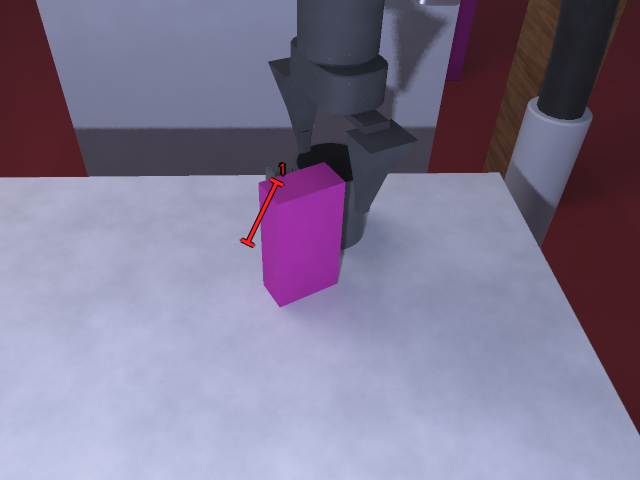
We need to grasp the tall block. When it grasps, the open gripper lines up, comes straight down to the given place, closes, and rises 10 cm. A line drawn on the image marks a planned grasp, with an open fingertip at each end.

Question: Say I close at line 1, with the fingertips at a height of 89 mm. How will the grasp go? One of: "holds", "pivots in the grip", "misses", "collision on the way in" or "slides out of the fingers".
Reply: slides out of the fingers
